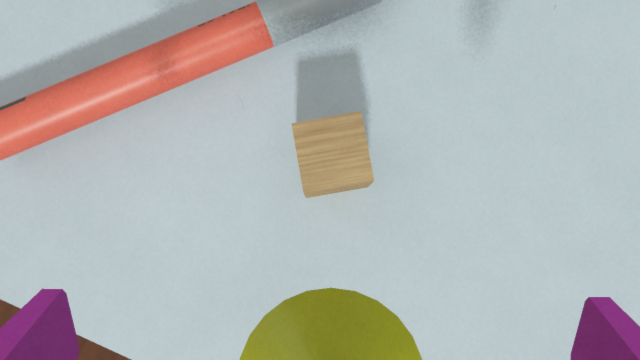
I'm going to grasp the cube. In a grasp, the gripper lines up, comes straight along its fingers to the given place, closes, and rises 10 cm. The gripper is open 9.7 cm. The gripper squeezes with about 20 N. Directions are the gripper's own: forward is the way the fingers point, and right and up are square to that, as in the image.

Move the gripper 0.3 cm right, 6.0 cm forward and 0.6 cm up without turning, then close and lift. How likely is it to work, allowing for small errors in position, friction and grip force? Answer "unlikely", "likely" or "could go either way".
unlikely

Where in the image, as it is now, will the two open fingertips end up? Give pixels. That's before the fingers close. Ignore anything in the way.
(174, 171) and (500, 175)
